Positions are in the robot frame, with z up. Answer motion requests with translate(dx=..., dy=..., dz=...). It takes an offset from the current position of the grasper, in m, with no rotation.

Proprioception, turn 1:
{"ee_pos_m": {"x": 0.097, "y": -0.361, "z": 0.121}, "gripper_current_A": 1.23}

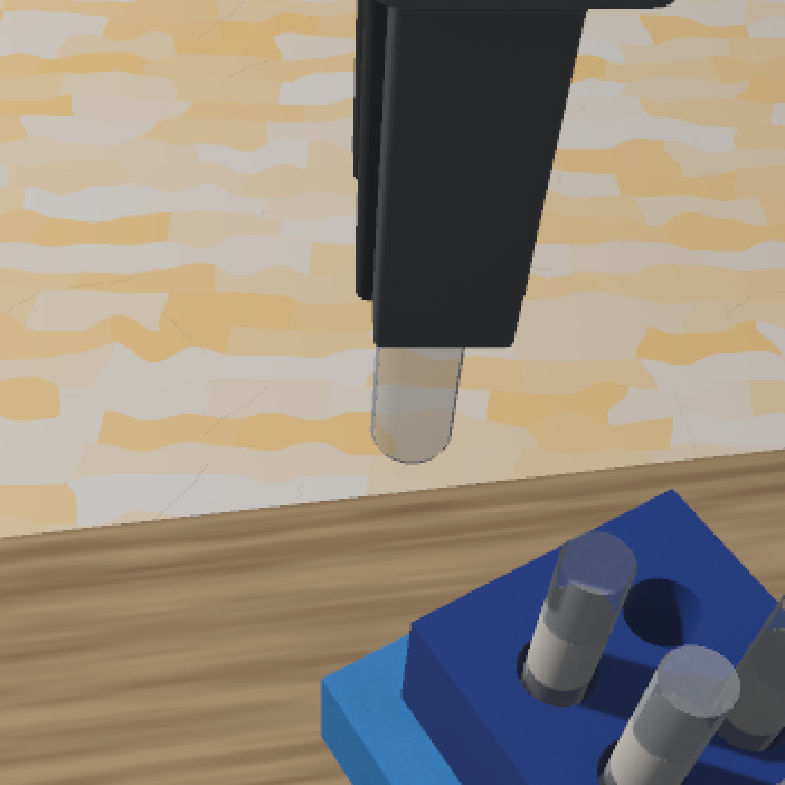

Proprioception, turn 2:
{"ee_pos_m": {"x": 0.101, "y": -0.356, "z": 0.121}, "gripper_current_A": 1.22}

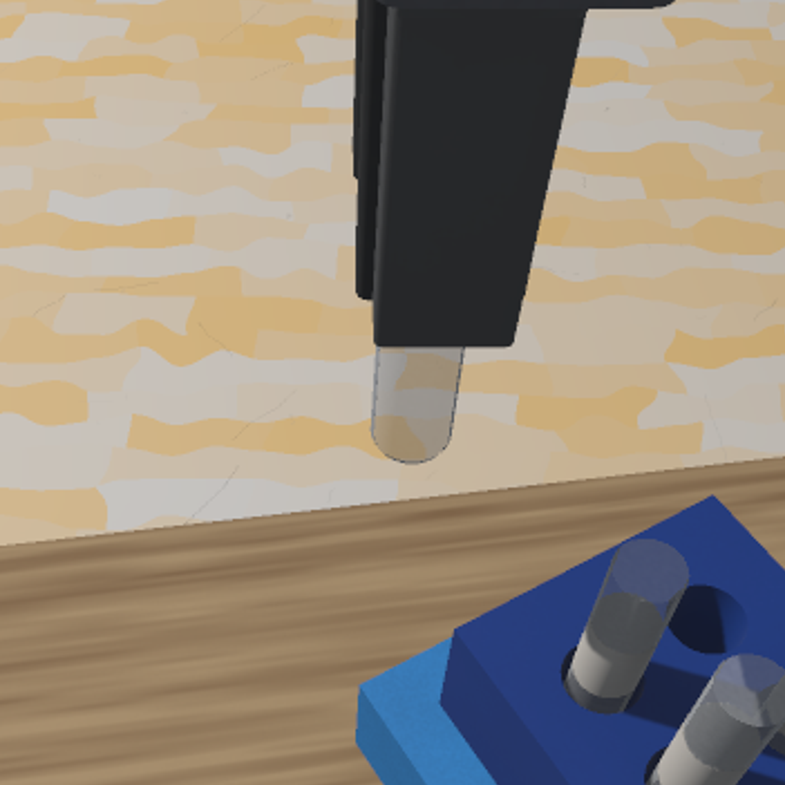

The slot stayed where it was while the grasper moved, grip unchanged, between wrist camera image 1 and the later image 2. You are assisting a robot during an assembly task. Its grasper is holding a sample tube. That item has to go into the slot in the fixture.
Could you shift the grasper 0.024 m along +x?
translate(dx=0.024, dy=0.000, dz=0.000)

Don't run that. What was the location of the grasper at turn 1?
{"x": 0.097, "y": -0.361, "z": 0.121}
